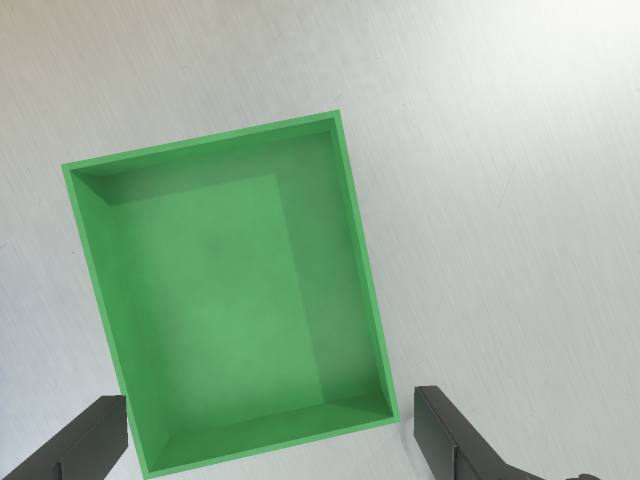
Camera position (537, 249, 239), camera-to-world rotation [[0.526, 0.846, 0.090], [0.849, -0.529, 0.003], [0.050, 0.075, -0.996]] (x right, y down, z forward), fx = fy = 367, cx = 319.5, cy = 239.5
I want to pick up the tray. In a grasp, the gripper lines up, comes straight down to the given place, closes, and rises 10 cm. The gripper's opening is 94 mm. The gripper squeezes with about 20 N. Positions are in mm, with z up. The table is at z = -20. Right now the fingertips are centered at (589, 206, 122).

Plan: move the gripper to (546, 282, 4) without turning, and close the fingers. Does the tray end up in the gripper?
Yes.
